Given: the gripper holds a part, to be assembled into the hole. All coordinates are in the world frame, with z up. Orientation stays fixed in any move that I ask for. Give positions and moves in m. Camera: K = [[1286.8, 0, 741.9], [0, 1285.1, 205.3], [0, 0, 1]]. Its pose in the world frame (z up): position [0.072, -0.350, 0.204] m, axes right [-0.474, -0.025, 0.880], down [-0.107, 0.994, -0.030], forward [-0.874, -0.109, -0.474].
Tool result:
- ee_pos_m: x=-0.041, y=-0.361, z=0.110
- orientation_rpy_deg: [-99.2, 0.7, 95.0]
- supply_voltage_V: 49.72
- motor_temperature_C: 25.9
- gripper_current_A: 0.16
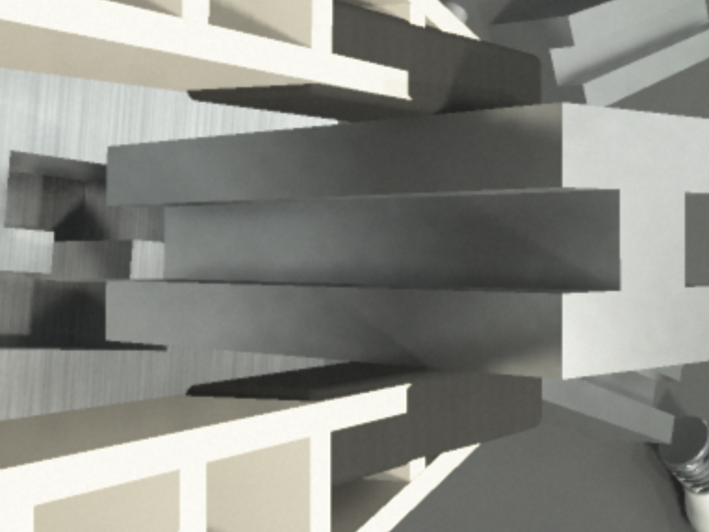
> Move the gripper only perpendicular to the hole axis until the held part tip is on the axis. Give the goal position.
x=-0.047, y=-0.360, z=0.110
